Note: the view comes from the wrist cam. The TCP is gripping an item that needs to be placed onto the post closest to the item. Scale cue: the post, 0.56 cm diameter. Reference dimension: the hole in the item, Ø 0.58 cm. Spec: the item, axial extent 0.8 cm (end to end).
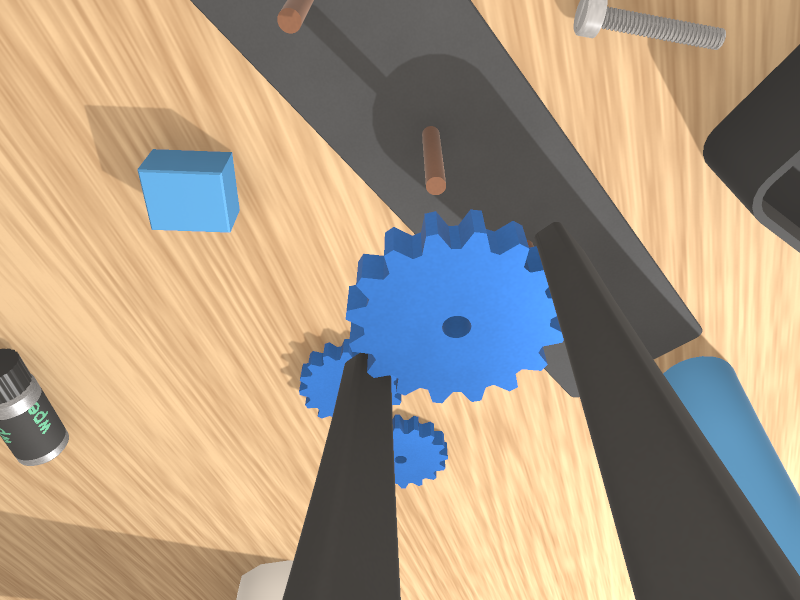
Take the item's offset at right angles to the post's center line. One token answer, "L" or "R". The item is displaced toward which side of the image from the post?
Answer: R
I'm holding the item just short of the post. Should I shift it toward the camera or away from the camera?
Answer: I should shift it toward the camera.
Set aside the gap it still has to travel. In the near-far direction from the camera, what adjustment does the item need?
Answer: Move it nearer the camera.
